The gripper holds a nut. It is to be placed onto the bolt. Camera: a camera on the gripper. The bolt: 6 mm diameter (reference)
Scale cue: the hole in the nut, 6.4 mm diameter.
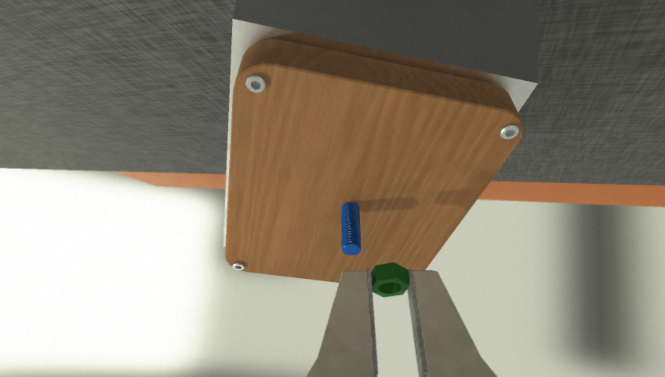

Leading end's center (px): [388, 271]
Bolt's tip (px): [351, 250]
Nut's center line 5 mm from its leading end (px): [389, 287]
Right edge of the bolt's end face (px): [361, 249]
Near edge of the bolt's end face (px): [350, 244]
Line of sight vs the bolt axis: 56°
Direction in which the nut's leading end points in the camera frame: [0.00, -0.75, 0.66]
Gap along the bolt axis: 7.6 mm
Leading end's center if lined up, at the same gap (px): [352, 272]
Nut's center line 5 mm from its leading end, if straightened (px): [389, 287]
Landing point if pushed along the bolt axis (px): [386, 249]
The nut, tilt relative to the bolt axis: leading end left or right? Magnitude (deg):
0°
